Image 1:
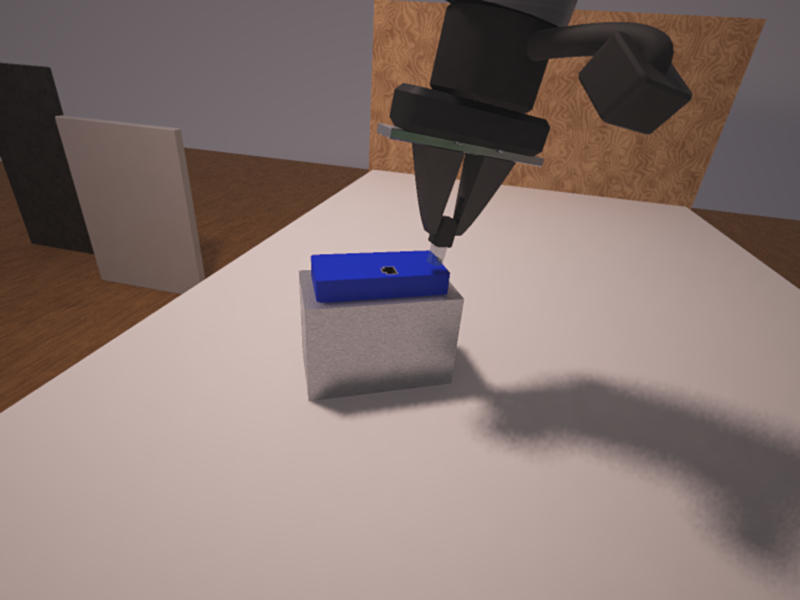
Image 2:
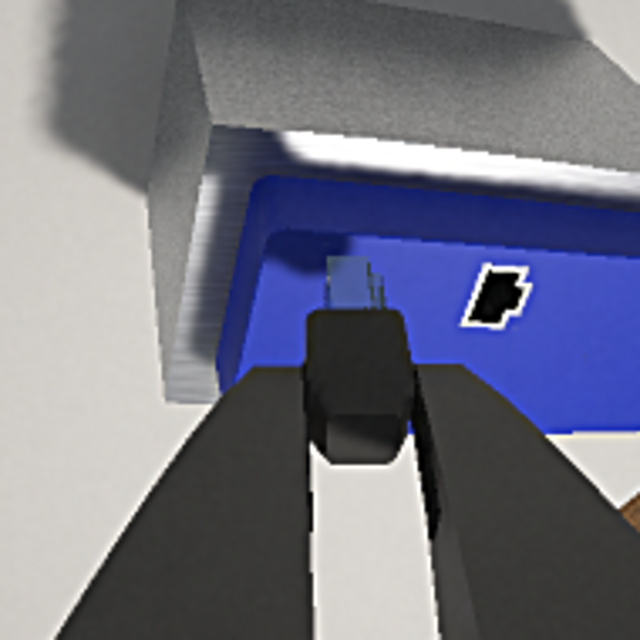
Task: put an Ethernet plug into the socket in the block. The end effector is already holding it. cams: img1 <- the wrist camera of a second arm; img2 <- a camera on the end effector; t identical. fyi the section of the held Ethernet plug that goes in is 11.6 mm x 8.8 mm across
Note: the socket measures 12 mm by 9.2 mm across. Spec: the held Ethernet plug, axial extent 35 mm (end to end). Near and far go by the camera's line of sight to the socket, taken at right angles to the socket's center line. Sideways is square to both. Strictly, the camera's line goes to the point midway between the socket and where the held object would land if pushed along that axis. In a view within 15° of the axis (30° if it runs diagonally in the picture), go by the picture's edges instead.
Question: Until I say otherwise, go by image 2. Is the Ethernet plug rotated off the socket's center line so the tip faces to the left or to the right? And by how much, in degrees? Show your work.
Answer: Tip at (346, 284)
30 mm back along its center line: (360, 414)
If it were straight, that would be at (392, 416)
The difference has a component of 27.5 px to the left
At about 7.24 px/mm, that's 27.5 / 7.24 = 3.8 mm
Its tail end leans asin(3.8 / 30) = 7° that way, so its tip points to the right
Final answer: 7° right
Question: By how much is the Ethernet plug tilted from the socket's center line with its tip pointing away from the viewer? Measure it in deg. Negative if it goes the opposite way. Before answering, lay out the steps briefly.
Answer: Tip at (346, 284)
30 mm back along its center line: (360, 414)
If it were straight, that would be at (392, 416)
The difference has a component of 13.2 px toward the viewer
At about 4.86 px/mm, that's 13.2 / 4.86 = 2.7 mm
Its tail end leans asin(2.7 / 30) = 5° that way, so its tip points away from the viewer
Final answer: 5
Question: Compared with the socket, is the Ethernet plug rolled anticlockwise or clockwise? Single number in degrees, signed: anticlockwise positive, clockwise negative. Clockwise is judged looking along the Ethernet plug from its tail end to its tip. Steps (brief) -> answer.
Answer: Across its tip, its midline runs from (319, 284) to (372, 284)
Matched to the socket, that would run from (319, 280) to (372, 288)
So it's rolled about 11° anticlockwise
Final answer: 11
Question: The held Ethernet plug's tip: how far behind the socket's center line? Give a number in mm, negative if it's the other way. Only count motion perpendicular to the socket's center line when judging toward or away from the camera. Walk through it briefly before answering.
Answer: Image 2: tip at (346, 284), socket at (494, 297)
Image 1: tip at (434, 262), socket at (390, 270)
Let g be the gap along the axis, d the offset away from image 2's camera, and s the offset to the right in image 2
s ≈ -22.3 mm
In image 2 it looks -13.3 mm out along the axis: 0.7 g + 0.71 d + 0.07 s = -13.3
In image 1 it looks 32.6 mm across the axis (right is positive): -0.78 d - 0.62 s = 32.6
Solving: g = 7.6 mm, d = -24.1 mm
Final answer: -24.1
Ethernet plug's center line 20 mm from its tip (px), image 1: (441, 237)
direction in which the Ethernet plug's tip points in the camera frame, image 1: [-0.22, 0.88, 0.42]
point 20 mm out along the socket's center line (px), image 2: (533, 370)
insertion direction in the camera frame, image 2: [-0.15, -0.59, 0.79]
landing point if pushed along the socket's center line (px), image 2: (336, 258)
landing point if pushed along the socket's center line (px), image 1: (433, 271)
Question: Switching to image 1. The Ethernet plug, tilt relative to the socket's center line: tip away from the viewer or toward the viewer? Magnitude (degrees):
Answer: 3° toward
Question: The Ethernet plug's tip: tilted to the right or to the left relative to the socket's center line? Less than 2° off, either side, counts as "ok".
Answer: left
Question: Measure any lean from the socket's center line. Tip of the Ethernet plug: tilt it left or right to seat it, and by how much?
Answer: Right by 8°
